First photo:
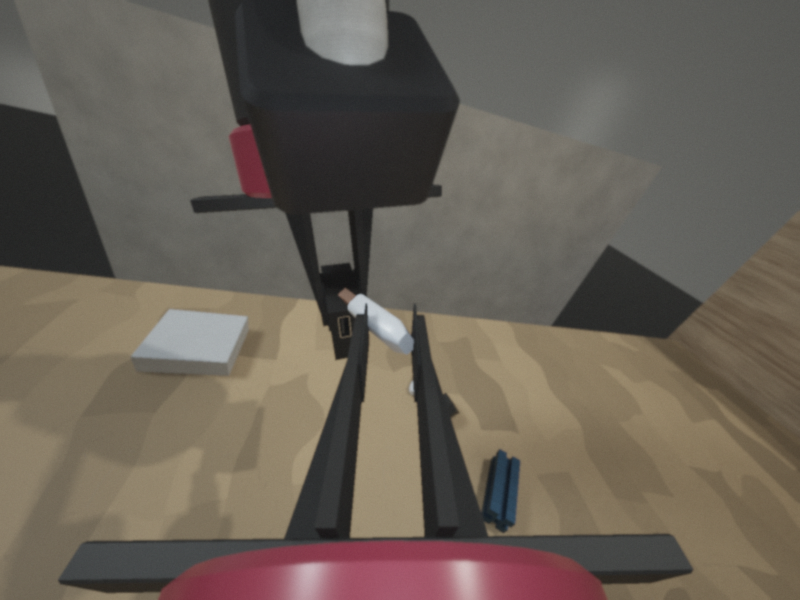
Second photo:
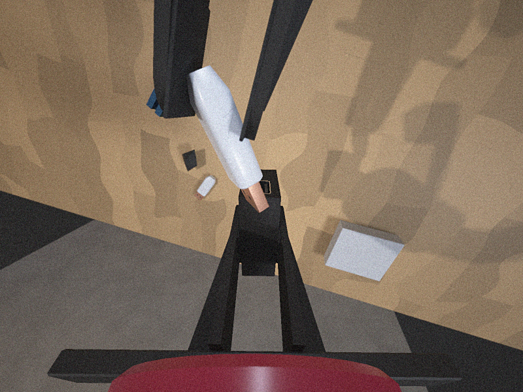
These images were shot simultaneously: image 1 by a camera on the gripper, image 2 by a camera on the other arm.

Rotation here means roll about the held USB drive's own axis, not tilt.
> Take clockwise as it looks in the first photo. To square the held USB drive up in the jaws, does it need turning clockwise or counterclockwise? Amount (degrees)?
clockwise, 33 deg

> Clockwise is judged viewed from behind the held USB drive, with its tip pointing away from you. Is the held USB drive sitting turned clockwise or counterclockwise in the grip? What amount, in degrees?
counterclockwise, 33 deg

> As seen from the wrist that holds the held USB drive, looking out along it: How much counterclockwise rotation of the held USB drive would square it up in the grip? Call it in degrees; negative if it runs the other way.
-33

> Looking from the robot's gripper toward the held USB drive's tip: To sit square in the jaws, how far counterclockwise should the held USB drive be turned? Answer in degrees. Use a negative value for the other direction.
-33
